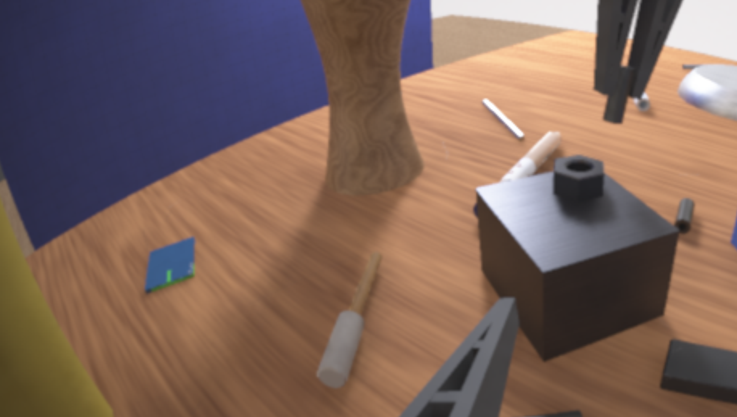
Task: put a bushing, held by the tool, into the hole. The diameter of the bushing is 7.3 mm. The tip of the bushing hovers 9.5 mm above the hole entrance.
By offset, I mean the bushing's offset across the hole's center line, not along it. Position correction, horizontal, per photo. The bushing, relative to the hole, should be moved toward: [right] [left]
Left

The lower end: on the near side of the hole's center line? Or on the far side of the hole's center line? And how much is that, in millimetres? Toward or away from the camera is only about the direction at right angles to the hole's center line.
18.3 mm to the far side

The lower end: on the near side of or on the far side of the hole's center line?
far side

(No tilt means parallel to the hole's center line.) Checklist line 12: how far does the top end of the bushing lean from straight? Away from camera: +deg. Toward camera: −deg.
7°

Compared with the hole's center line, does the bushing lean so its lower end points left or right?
left

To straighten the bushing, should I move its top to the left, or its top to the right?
Top to the left

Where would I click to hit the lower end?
x=612, y=121

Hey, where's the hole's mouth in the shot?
x=579, y=165

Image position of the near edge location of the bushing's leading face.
x=612, y=123

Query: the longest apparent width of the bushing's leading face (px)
21

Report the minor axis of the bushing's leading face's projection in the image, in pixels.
5

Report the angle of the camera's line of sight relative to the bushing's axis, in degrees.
77

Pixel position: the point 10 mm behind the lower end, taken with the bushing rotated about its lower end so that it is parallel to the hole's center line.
x=614, y=93

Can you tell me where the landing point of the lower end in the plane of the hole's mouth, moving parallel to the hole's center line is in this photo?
x=610, y=145
